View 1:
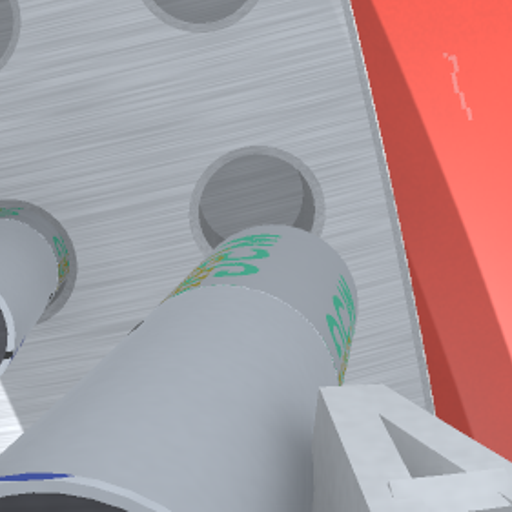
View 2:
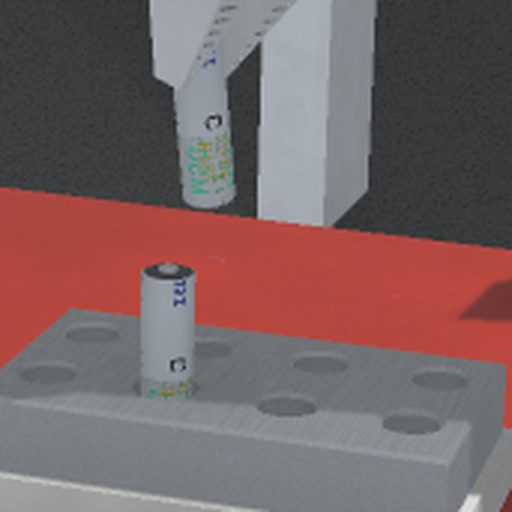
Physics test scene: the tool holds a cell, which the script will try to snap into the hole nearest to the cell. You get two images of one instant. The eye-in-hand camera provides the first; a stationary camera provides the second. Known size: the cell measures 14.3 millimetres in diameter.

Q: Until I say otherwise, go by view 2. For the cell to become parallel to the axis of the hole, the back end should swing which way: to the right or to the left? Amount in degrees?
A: Right, 6°
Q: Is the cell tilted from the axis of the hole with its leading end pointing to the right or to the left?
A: Right
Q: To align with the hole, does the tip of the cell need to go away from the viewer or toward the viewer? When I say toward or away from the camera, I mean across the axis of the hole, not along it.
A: Away
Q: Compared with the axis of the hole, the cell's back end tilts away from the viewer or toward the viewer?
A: Toward
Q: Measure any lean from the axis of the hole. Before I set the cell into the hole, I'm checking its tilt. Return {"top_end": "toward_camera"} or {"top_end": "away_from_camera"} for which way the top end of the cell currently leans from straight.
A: {"top_end": "toward_camera"}
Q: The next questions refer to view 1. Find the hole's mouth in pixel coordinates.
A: [257, 213]
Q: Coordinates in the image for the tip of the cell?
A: [274, 304]
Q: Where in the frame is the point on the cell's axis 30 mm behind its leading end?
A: [196, 443]
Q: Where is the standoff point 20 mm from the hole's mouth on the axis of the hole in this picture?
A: [267, 242]
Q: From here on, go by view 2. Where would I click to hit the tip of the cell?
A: [209, 196]
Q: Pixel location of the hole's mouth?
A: [205, 346]
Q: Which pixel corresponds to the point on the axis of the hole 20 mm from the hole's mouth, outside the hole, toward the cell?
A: [207, 279]
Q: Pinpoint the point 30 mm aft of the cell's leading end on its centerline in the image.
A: [200, 99]
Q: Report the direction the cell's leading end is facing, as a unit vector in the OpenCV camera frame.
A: [0.06, 0.89, 0.46]
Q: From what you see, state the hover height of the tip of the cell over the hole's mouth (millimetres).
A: 45 mm
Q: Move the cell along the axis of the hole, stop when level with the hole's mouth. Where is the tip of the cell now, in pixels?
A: [205, 348]
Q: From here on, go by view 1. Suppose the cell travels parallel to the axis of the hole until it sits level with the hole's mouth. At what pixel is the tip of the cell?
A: [250, 217]
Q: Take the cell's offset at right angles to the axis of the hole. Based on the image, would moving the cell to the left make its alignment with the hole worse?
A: Yes
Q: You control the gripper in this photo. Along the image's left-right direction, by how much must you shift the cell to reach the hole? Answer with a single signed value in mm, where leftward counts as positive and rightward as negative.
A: -1 mm
